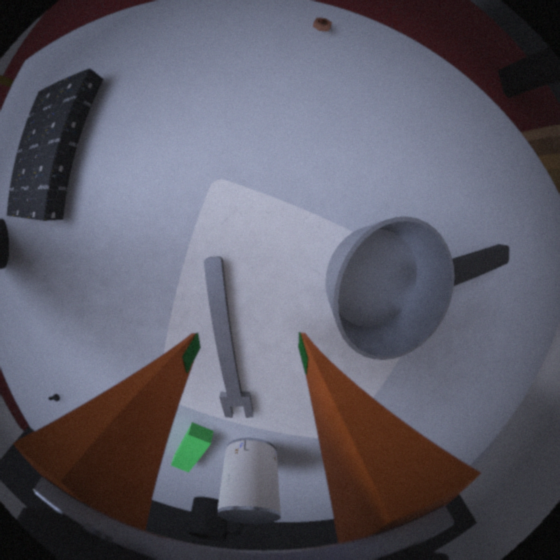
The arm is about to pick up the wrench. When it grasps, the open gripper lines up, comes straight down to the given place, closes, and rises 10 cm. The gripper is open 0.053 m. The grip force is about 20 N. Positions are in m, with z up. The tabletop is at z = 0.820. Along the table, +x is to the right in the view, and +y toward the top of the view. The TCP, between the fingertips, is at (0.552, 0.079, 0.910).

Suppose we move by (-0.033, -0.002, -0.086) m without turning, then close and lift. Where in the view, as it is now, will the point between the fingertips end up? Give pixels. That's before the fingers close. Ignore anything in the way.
(219, 296)

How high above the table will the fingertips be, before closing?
0.004 m

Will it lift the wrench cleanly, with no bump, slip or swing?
Yes

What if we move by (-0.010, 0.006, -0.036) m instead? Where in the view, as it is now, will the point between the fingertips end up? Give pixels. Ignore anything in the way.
(236, 306)

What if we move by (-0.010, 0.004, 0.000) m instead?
(228, 334)
